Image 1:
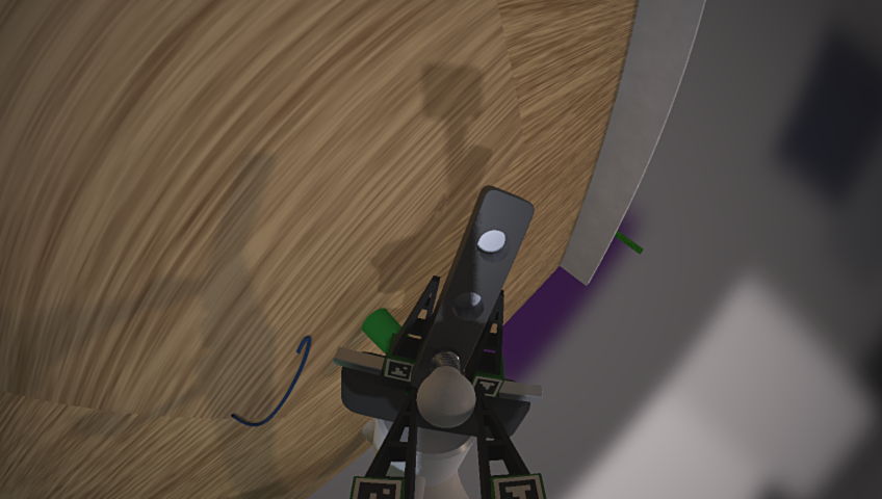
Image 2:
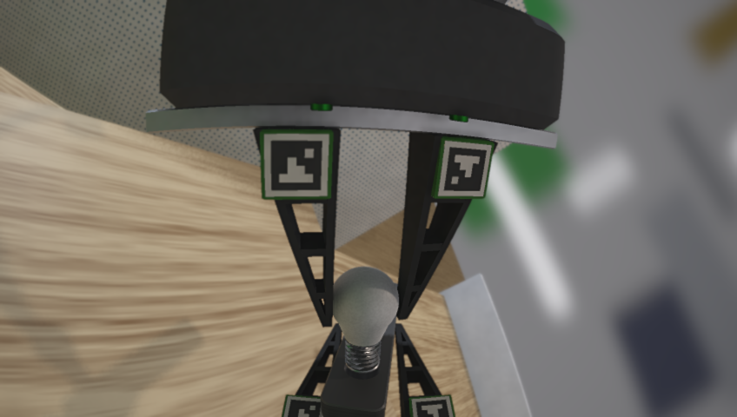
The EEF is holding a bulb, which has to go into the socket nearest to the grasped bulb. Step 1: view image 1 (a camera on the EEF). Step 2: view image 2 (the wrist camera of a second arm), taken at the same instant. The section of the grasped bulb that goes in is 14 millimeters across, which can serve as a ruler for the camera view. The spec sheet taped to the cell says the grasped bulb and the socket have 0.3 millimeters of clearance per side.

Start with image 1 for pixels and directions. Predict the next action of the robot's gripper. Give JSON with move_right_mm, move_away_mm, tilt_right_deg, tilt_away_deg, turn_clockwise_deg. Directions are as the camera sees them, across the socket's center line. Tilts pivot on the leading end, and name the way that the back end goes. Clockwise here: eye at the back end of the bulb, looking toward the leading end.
{"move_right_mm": 0.0, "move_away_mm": 0.0, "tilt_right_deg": 0, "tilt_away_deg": 1, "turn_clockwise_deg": 0}
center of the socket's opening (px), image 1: (445, 359)
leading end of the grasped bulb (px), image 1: (445, 361)
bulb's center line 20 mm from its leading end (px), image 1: (446, 386)
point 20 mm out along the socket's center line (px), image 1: (446, 383)
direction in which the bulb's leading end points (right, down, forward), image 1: [0.00, -0.26, 0.97]
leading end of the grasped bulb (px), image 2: (362, 362)
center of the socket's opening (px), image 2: (362, 367)
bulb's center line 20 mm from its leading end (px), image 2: (363, 322)
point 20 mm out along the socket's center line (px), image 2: (363, 328)
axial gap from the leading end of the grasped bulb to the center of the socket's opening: 2.5 mm
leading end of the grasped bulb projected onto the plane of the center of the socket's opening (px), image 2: (362, 367)
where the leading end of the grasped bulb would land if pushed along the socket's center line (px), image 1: (445, 359)
